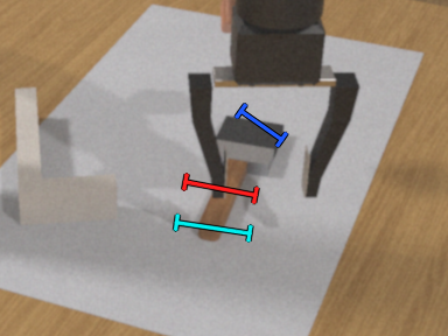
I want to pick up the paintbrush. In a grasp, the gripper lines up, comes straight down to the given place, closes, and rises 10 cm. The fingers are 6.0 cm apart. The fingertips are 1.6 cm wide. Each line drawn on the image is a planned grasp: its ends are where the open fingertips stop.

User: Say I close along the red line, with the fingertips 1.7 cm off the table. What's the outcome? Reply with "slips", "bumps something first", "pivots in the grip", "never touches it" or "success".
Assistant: never touches it
